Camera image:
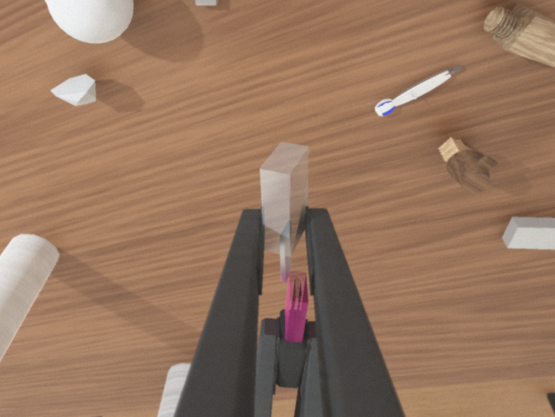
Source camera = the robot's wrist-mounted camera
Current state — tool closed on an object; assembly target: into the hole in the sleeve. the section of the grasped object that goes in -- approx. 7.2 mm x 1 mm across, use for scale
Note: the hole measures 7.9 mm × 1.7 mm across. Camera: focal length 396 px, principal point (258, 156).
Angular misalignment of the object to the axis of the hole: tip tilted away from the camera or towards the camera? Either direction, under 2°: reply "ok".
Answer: ok

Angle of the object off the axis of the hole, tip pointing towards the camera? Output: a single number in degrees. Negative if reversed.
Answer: -1

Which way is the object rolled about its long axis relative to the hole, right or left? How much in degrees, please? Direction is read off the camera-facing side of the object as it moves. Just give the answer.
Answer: 21° left

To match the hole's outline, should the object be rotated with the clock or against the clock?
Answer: against

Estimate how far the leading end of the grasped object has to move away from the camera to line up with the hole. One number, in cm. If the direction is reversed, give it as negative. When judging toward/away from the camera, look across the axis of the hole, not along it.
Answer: -0.19

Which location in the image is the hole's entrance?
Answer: (298, 286)

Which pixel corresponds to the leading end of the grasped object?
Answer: (287, 278)

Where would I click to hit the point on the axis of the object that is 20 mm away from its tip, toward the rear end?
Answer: (286, 223)

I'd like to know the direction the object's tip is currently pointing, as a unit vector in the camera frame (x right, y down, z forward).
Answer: [0.05, 0.87, 0.49]

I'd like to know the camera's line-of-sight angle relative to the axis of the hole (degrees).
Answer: 43

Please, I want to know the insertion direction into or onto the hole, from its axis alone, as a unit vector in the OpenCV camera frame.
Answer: [-0.04, 0.87, 0.49]

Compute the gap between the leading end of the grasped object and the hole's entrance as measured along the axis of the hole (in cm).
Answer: 0.03

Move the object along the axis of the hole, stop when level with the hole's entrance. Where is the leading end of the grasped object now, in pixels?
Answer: (287, 279)

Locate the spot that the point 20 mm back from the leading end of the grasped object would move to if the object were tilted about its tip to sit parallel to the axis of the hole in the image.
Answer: (293, 223)
